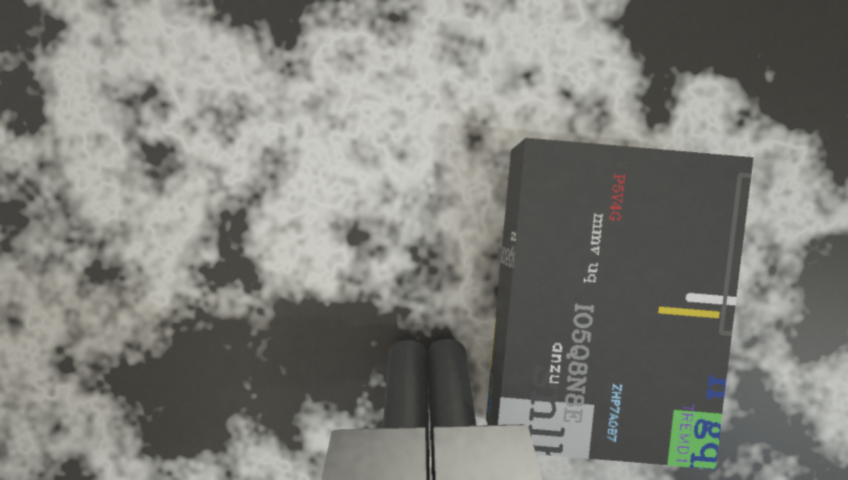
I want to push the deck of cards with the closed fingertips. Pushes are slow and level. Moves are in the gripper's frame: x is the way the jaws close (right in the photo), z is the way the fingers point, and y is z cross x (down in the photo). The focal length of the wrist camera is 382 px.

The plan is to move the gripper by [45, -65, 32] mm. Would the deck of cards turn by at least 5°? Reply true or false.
true
